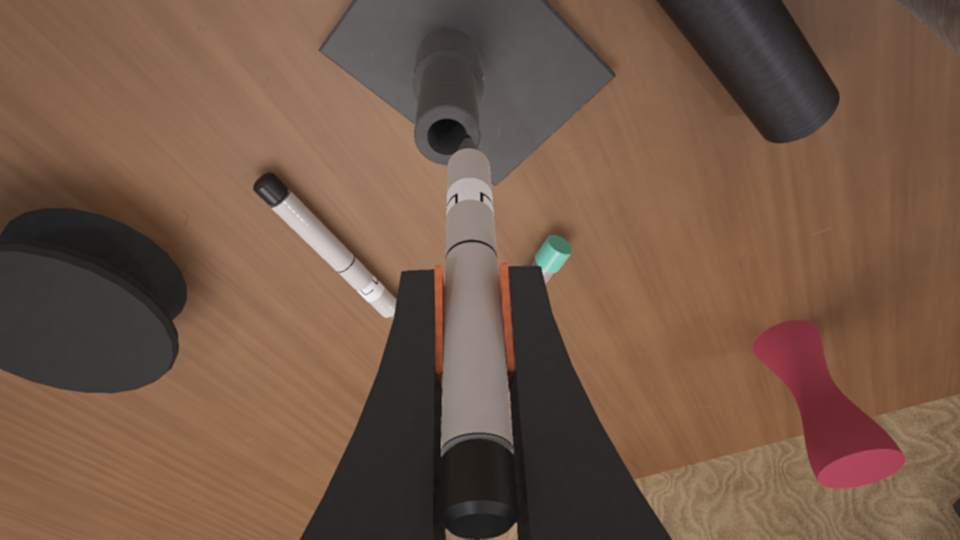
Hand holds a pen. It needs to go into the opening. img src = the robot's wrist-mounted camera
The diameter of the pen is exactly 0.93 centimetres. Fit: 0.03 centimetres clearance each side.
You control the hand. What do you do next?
Shift the pen 5 mm left and 1 mm away from the camera. Then slide it straight in.
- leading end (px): (467, 135)
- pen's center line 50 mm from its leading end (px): (472, 278)
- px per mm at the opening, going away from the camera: 3.7
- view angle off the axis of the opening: 29°
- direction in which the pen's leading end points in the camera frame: [-0.03, -0.67, 0.74]
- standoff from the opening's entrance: 2 mm
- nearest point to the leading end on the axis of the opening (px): (447, 140)
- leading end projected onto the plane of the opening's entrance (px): (467, 132)
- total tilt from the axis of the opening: 0°
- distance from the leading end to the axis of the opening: 5 mm
